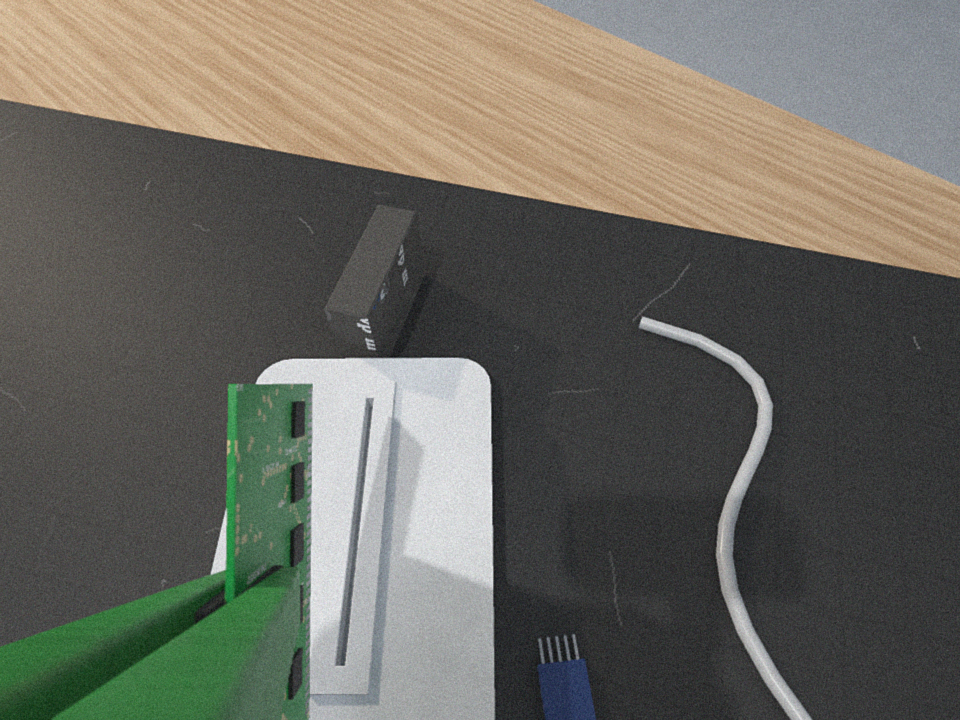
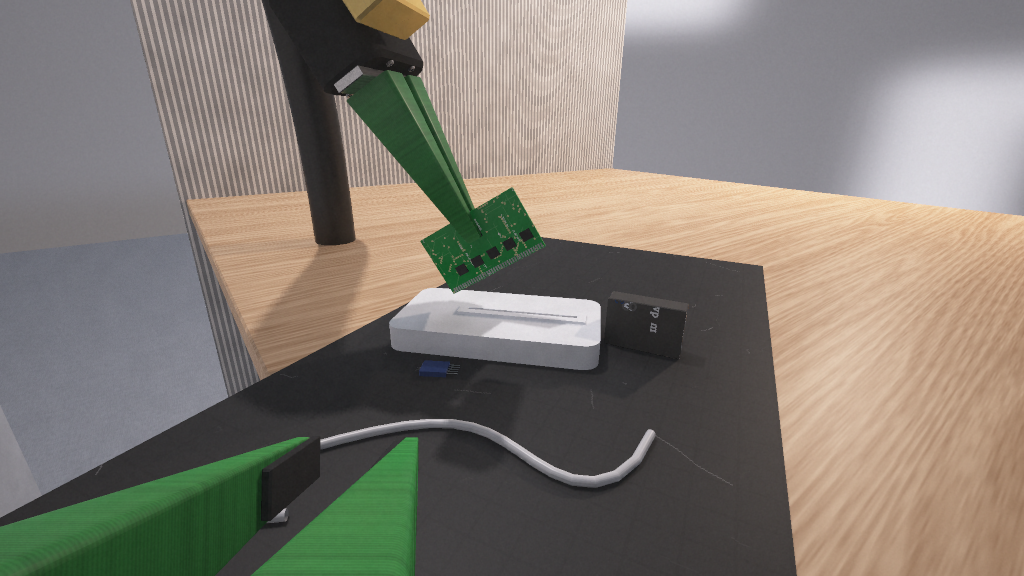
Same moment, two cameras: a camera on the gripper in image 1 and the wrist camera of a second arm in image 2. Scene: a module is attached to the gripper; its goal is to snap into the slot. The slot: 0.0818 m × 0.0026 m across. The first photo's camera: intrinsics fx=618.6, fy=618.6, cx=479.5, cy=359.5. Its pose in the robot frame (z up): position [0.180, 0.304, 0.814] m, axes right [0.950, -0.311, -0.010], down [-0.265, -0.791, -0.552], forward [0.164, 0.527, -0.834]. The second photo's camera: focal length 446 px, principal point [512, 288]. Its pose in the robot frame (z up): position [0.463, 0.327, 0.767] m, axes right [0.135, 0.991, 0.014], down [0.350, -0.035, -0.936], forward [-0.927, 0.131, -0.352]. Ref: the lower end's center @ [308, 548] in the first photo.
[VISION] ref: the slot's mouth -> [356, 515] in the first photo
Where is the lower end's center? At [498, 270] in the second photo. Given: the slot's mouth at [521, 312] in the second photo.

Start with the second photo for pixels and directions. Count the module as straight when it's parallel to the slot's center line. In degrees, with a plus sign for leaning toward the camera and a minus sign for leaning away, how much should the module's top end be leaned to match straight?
+6°
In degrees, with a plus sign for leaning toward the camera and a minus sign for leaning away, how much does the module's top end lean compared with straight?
-6°
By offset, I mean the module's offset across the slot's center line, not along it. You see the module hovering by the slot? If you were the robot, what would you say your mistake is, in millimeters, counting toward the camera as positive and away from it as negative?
-8.0 mm
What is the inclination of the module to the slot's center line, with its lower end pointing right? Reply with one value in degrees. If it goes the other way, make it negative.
31
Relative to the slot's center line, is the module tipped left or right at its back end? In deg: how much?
31 degrees left
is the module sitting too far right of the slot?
no
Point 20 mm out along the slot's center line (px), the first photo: [344, 490]
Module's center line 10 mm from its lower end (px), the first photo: [295, 560]
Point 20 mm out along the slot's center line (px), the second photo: [521, 287]
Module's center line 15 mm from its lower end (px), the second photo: [487, 253]
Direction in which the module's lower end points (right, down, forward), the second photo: [0.50, 0.84, 0.22]
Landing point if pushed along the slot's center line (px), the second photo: [497, 307]
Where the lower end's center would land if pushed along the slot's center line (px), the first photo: [333, 579]
